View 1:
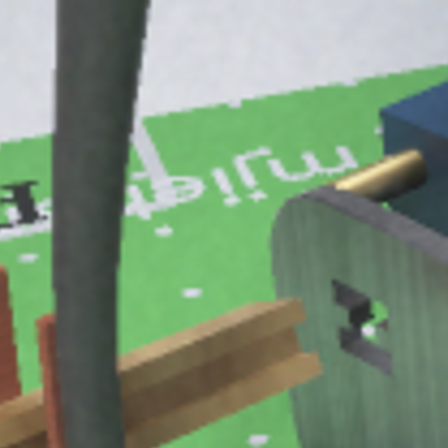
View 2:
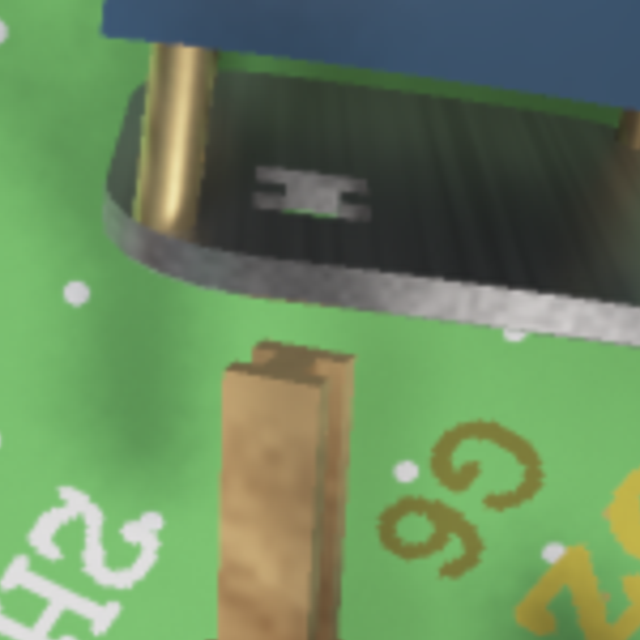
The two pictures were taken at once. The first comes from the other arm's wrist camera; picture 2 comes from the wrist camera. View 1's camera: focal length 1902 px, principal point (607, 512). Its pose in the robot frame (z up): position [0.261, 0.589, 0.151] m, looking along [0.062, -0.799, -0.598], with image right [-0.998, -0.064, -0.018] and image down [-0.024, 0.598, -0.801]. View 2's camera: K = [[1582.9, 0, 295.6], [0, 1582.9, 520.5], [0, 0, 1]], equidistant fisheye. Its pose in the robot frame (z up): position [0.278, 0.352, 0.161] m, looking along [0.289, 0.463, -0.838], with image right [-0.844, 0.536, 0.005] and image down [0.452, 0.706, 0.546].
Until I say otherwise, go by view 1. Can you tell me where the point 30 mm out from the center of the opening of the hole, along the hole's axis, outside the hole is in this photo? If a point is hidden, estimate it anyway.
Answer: (152, 433)
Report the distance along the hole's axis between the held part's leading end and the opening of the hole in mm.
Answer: 10.9 mm
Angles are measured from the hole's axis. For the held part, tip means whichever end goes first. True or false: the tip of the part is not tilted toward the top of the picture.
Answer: True
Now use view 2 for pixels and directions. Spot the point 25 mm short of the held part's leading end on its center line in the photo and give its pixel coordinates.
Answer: (280, 612)
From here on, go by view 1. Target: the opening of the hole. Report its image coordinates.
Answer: (362, 327)
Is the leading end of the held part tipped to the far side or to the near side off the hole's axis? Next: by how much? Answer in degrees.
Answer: far side, 8 degrees
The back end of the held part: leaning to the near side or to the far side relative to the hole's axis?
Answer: near side
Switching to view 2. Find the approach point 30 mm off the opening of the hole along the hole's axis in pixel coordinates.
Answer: (263, 521)
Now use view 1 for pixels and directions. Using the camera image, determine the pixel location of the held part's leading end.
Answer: (286, 337)
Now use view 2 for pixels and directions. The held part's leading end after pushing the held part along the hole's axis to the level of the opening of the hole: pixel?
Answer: (307, 248)
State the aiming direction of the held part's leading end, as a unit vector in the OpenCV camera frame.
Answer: [0.04, -0.90, -0.44]
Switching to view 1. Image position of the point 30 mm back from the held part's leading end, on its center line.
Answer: (72, 429)
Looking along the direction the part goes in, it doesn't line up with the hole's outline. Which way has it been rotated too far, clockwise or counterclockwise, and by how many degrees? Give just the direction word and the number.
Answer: counterclockwise 23
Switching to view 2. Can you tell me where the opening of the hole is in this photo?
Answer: (306, 232)
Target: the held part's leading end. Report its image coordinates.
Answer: (290, 362)
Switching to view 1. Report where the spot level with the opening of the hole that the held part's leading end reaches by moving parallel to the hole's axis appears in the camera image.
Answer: (360, 301)
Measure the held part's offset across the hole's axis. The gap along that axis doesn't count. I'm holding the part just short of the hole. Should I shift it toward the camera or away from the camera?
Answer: I should shift it away from the camera.
